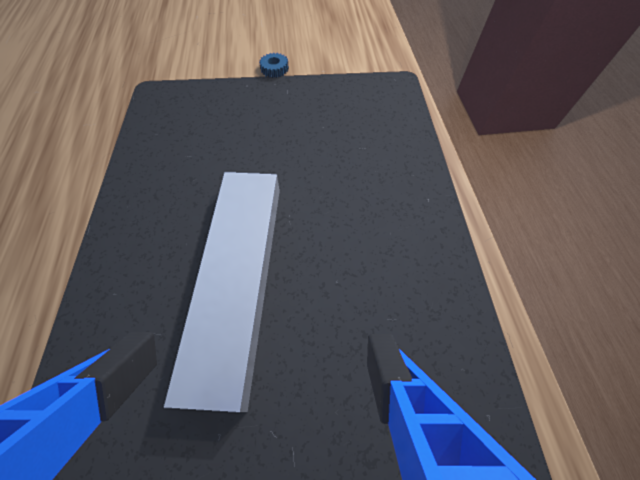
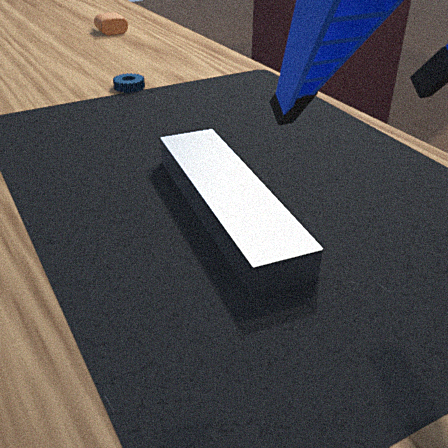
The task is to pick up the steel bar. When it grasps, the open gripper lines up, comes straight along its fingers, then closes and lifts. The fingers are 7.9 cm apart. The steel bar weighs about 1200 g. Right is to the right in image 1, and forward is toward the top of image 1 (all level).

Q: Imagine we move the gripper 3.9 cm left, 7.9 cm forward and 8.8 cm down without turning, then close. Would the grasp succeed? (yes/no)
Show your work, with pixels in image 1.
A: Open fingertips: (184, 259) and (290, 260)
Their height above the table: 1.1 cm
Way in: clear.
The fingers overlap it by 1.9 cm from their tips.
Width at the pads: 4.3 cm
Once gripped, the pads press on it head-on.
Weight: about 1200 g
Center of mass: (234, 275)
The pads can hold that.
Answer: yes

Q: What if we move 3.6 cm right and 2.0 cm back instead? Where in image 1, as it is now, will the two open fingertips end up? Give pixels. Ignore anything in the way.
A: (246, 408) and (476, 410)

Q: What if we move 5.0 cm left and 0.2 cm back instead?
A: (18, 355) and (231, 357)

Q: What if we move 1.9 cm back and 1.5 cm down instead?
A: (161, 406) and (365, 408)

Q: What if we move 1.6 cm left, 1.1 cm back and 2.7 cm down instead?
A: (140, 385) and (323, 387)

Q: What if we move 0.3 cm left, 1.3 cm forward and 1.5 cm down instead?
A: (173, 324) and (354, 325)

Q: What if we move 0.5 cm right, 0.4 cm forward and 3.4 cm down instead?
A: (201, 352) and (367, 353)

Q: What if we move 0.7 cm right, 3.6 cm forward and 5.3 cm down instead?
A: (225, 301) and (362, 302)

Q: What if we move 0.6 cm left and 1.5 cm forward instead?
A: (150, 310) and (349, 311)
